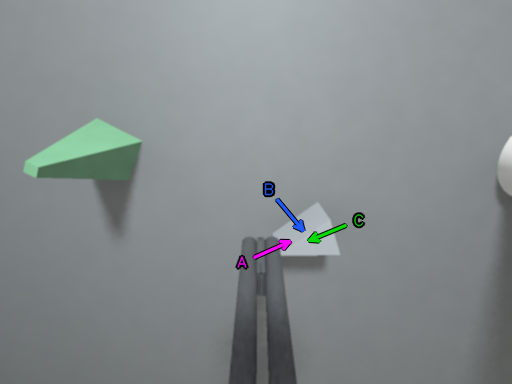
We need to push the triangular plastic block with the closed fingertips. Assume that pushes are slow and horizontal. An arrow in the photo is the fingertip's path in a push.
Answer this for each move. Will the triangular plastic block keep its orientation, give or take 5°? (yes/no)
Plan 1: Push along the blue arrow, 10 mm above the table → no
